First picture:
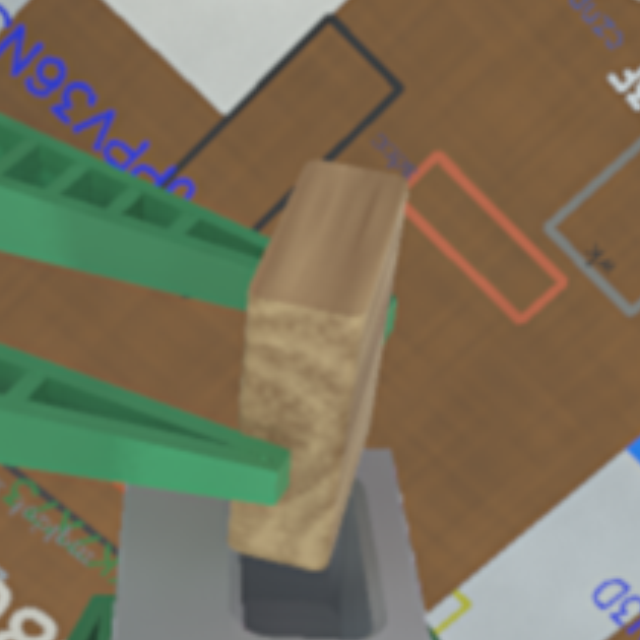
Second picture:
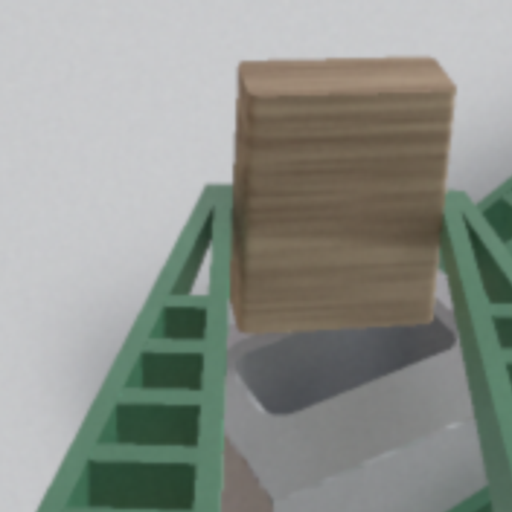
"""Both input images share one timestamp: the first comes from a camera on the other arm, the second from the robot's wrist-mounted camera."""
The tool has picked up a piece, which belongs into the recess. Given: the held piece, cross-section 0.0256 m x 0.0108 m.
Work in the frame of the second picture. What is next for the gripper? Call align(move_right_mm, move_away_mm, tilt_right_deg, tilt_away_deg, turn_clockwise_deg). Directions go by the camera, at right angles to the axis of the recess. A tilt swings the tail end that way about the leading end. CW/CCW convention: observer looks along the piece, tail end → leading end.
align(1.6, 1.4, -8, -4, -16)
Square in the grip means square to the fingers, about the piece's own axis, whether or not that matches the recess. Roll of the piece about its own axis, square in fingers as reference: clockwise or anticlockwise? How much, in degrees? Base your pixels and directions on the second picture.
10° anticlockwise
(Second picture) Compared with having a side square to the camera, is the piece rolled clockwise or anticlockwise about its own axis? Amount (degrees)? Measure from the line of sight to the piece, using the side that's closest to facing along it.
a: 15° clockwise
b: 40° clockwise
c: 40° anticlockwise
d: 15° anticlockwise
d
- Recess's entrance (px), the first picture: [302, 546]
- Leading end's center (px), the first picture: [302, 479]
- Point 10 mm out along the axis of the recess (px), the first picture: [309, 472]
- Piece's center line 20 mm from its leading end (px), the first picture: [320, 337]
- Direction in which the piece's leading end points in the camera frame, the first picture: [-0.04, 0.79, 0.61]
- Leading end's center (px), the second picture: [329, 305]
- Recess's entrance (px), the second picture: [344, 344]
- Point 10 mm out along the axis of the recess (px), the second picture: [339, 282]
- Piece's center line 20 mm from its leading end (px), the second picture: [339, 168]
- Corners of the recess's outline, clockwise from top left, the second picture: [226, 352], [409, 282], [464, 335], [271, 414]
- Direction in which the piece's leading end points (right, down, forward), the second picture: [-0.04, 0.94, 0.33]
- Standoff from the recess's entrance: 8 mm
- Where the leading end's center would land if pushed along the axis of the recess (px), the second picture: [333, 351]
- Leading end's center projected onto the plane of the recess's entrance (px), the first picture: [296, 534]
